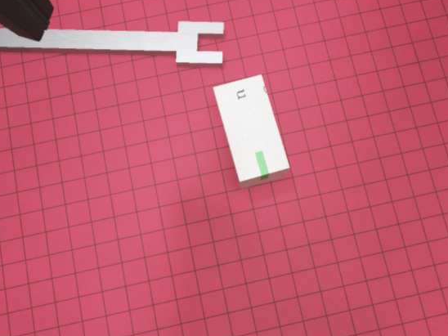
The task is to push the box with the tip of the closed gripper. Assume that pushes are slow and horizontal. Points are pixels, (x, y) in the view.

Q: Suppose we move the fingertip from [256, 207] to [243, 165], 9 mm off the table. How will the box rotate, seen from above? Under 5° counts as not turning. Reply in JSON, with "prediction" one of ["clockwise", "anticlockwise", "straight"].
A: {"prediction": "clockwise"}
